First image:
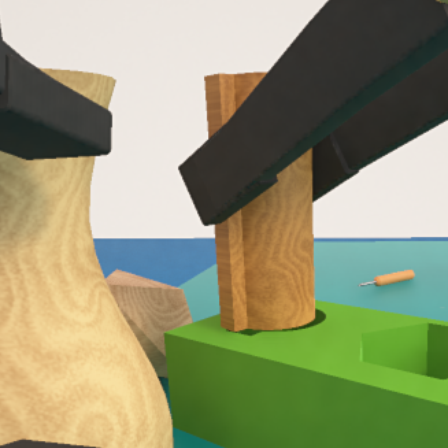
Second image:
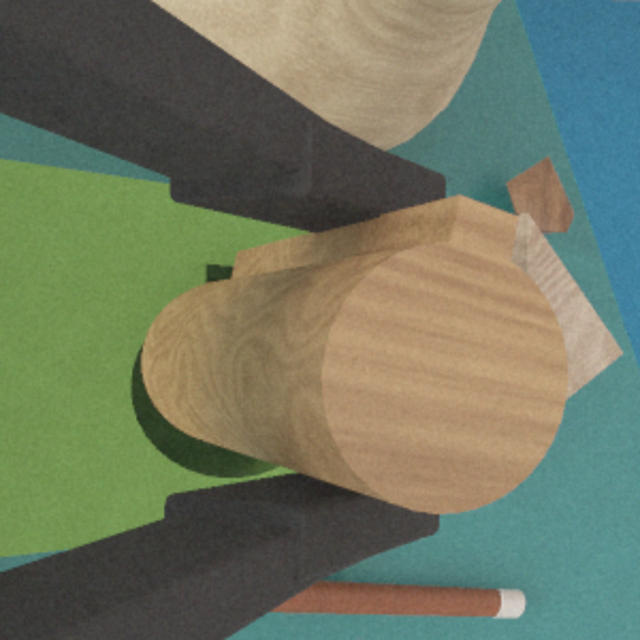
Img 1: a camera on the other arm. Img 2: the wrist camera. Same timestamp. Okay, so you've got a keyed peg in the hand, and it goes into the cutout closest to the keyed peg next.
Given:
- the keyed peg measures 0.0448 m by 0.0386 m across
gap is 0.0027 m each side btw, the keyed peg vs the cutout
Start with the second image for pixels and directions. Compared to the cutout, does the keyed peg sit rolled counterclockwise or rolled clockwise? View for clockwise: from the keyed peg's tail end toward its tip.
clockwise
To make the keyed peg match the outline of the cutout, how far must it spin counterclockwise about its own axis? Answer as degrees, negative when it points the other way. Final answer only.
10
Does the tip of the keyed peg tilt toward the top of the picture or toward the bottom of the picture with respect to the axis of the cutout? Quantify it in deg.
0°
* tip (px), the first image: [272, 317]
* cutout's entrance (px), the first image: [278, 317]
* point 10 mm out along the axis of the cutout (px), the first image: [278, 296]
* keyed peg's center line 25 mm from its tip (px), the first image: [270, 263]
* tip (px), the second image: [237, 362]
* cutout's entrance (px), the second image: [240, 385]
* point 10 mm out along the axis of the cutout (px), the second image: [253, 387]
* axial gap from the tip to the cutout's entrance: 1.6 mm
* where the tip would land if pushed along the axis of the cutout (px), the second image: [235, 362]
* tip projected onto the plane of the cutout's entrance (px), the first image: [273, 320]
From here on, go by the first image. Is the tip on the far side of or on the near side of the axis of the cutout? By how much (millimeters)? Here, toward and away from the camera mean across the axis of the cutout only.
4.9 mm to the near side
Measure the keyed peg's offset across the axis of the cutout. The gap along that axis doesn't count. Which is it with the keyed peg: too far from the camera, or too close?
Too close to the camera, 4.9 mm.
